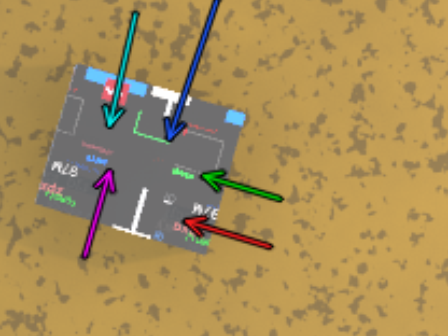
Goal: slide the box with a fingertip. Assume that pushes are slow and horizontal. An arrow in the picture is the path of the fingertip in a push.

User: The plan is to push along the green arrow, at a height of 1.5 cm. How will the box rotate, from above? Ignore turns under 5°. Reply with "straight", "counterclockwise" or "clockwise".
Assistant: straight
